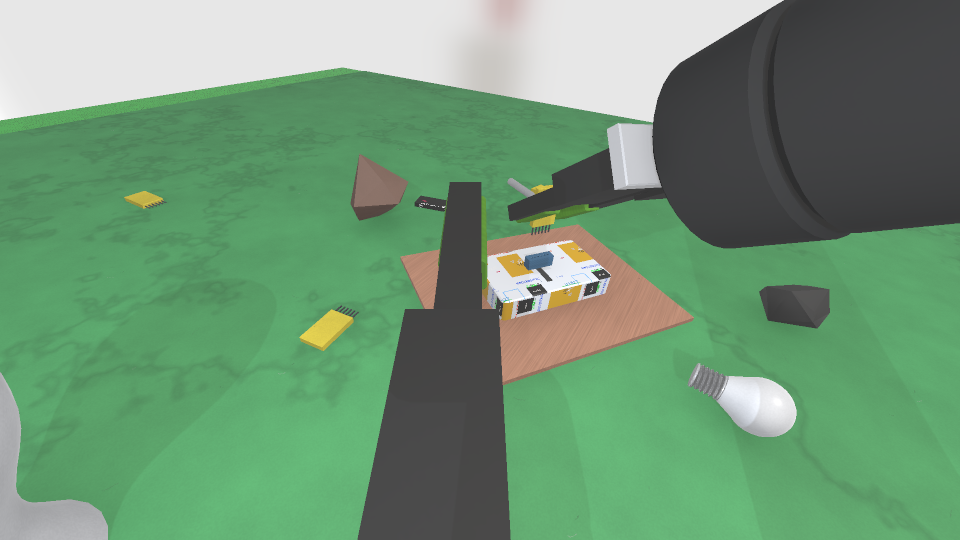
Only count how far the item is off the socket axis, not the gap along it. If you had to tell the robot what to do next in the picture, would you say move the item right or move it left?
I'd say move it right.

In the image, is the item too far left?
Yes

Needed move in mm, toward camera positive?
3 mm

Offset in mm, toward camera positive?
-3 mm

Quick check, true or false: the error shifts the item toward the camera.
False
